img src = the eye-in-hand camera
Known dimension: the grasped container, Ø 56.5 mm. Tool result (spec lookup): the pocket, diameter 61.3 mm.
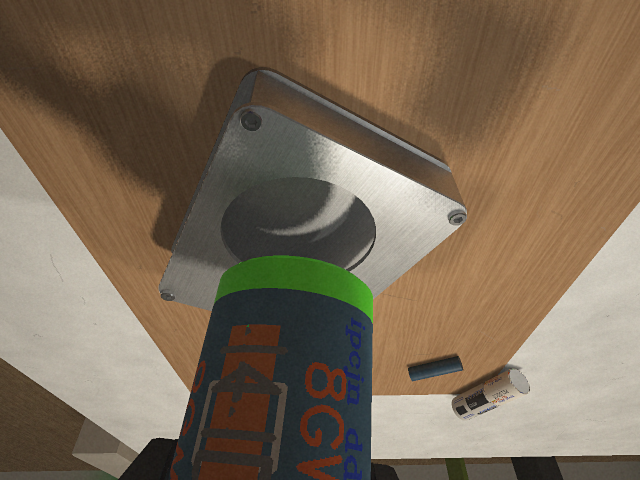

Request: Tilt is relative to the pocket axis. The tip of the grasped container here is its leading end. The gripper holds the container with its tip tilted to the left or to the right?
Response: The tip is tilted to the right.

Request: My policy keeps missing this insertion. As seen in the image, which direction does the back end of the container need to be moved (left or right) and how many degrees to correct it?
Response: Right, 5 degrees

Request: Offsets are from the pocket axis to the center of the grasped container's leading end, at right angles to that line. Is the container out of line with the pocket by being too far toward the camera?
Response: No

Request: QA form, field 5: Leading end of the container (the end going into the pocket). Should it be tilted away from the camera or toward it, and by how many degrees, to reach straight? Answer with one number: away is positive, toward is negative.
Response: 10°

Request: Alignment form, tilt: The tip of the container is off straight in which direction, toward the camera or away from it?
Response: The tip is off straight by 10° toward the camera.
